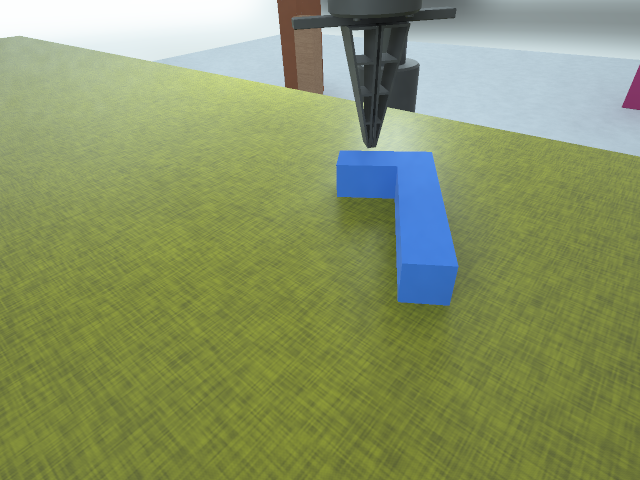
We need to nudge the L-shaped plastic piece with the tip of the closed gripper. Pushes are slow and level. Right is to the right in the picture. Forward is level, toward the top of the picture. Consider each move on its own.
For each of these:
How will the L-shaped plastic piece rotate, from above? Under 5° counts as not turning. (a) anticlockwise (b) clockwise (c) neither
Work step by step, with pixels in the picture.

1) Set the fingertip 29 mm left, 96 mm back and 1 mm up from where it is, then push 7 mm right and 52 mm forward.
Center of mass: [403, 202]
Path: [338, 204] to [346, 167]
Looking along the push, its line passes 41 mm left of the center of mass.
Pushing on the left turns it clockwise.
Answer: b

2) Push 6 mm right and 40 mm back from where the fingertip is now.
Center of mass: [403, 202]
Path: [369, 144] to [383, 165]
The line of the push goes through the center of mass.
That leaves almost no lever to turn it.
Answer: c

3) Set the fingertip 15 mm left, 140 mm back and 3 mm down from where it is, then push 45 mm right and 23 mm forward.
Center of mass: [403, 202]
Path: [368, 253] to [441, 226]
Looking along the push, its line passes 36 mm right of the center of mass.
Pushing on the right turns it counterclockwise.
Answer: a
